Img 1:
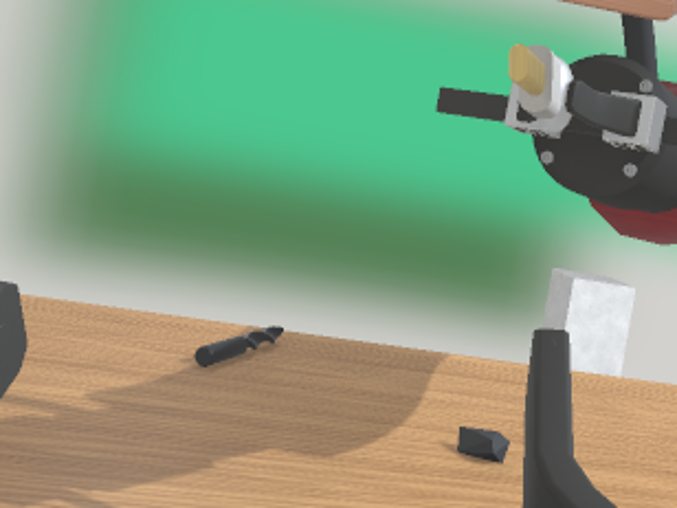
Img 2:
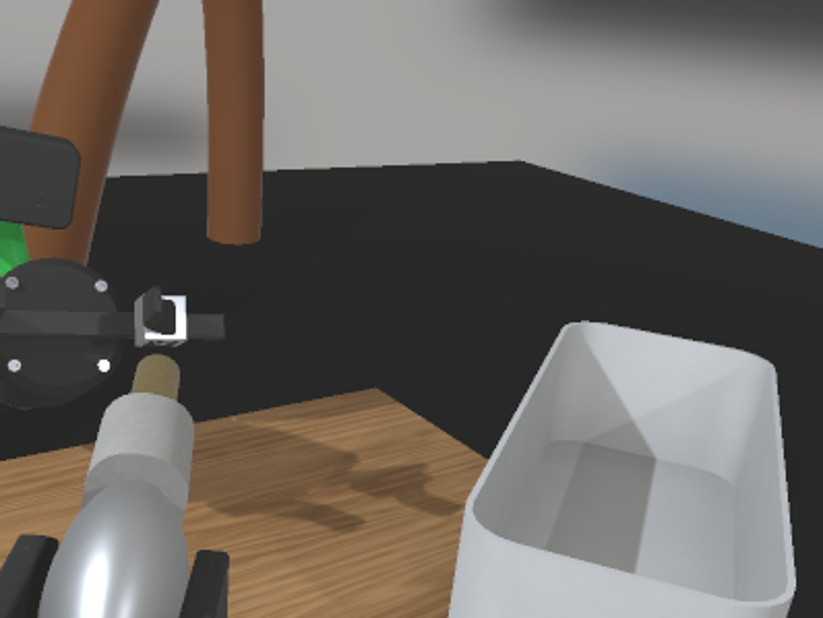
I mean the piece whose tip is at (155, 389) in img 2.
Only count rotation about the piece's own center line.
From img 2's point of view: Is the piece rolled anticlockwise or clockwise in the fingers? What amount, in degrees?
Clockwise, 10 degrees
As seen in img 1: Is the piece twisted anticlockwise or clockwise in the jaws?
Anticlockwise
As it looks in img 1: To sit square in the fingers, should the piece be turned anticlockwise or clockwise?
Clockwise
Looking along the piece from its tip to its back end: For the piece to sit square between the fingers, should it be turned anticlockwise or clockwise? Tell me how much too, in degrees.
Clockwise, 10 degrees
